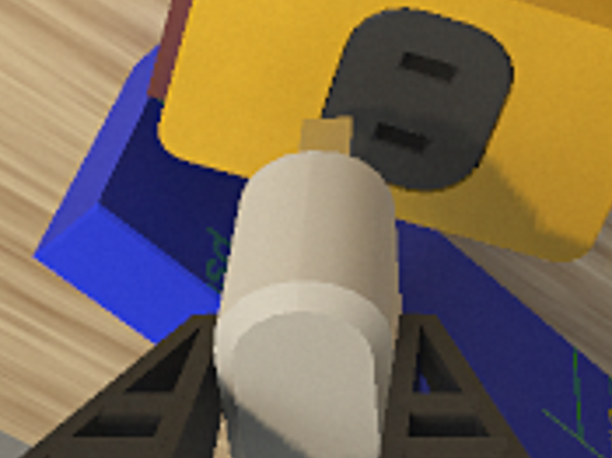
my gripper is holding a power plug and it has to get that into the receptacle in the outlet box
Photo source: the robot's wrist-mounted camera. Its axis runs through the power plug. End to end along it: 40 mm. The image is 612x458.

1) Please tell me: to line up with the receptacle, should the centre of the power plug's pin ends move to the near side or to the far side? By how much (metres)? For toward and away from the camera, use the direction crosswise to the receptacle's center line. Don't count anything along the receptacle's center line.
Near side, 0.0024 m
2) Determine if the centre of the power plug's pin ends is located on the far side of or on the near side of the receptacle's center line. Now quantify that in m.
Far side, 0.0024 m
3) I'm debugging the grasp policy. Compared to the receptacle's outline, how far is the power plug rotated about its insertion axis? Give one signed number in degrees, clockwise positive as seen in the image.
-20°
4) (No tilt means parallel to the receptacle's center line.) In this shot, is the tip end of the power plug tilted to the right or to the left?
It's tilted to the left.
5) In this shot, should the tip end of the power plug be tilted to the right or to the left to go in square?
It should be tilted to the right.
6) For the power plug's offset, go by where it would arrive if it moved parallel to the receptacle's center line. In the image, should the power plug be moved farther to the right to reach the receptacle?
Yes
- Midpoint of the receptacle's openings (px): [415, 104]
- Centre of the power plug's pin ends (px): [331, 160]
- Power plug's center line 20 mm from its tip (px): [321, 271]
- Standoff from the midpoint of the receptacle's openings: 0.0118 m
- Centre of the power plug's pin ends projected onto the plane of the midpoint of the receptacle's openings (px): [342, 107]
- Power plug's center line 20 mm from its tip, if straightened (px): [307, 269]
